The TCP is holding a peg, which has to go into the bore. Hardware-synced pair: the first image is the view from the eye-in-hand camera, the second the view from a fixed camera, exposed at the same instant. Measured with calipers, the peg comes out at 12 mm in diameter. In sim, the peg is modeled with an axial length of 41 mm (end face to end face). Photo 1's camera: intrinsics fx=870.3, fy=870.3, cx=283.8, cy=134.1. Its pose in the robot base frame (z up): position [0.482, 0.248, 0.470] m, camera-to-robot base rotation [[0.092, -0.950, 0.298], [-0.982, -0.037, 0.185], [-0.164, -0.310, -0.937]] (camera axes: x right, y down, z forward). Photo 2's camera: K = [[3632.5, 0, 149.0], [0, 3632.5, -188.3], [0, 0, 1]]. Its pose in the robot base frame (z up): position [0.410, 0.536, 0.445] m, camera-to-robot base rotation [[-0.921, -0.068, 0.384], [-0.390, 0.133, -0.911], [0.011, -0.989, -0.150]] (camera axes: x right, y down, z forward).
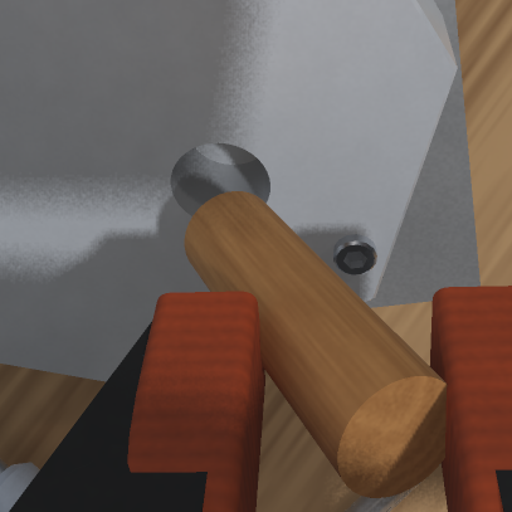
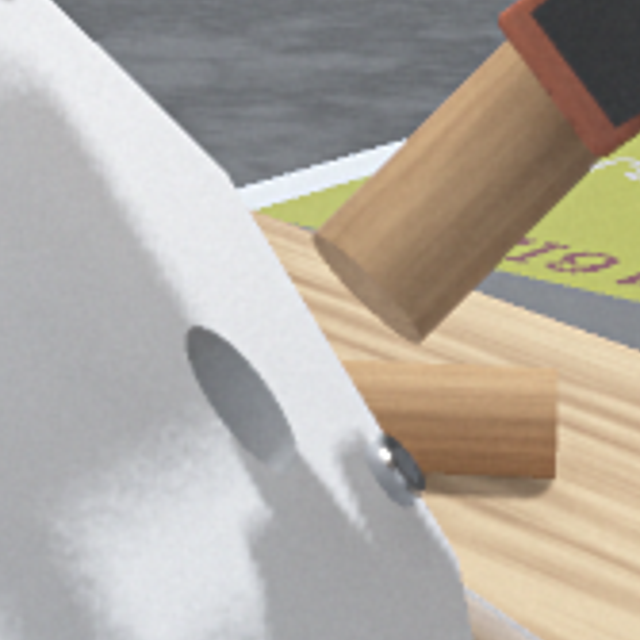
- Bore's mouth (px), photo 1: x=220, y=185
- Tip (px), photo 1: x=230, y=235
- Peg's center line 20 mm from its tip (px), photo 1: x=296, y=314
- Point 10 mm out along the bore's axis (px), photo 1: x=212, y=230
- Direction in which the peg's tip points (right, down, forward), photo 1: [-0.40, -0.32, 0.86]
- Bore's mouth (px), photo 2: x=242, y=399
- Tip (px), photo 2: x=366, y=289
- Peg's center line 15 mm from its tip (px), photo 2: x=496, y=157
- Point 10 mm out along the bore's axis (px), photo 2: x=340, y=327
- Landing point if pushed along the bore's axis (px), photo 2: x=242, y=380
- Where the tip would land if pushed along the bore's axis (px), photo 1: x=238, y=177

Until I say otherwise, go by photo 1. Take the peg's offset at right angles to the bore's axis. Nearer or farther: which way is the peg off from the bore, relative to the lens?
Nearer

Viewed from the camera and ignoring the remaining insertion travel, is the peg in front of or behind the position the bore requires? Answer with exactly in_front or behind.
in_front

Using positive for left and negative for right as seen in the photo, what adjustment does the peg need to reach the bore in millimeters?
+2 mm

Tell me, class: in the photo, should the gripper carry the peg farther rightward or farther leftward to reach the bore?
It should carry it farther leftward.

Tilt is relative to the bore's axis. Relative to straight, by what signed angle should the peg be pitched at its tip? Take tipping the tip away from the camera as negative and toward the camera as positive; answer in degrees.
+16°

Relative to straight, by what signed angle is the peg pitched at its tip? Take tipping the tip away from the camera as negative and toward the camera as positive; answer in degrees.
-16°

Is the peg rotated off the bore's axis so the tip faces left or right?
Left

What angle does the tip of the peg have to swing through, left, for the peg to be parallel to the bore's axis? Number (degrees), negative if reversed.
-24

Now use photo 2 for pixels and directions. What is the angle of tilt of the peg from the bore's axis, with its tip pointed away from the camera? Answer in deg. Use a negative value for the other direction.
-27

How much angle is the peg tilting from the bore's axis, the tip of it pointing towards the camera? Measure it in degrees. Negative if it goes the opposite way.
27
